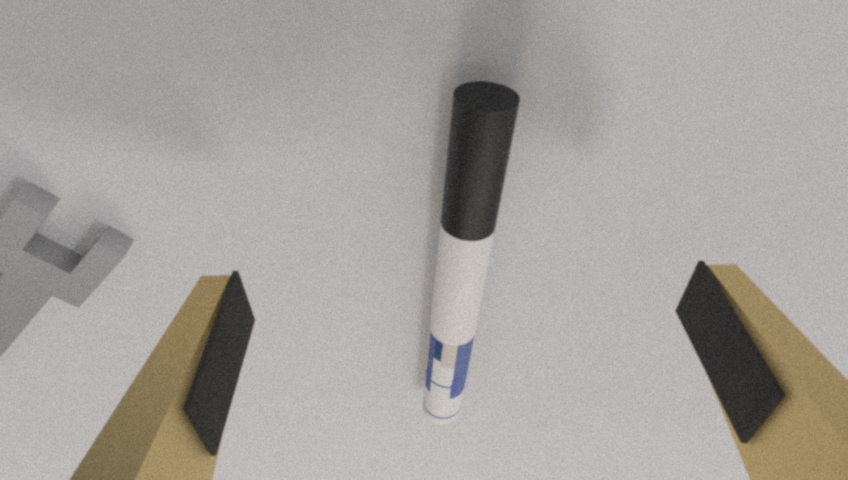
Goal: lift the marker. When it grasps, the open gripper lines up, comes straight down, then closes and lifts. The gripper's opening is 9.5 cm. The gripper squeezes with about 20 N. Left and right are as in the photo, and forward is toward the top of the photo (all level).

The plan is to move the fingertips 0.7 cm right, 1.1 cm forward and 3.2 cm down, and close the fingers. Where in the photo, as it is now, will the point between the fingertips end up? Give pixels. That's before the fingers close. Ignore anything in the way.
[487, 164]

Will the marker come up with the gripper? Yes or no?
No

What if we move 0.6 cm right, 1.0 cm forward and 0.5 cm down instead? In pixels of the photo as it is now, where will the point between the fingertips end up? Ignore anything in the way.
[498, 238]

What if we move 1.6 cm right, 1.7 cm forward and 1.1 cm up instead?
[566, 269]
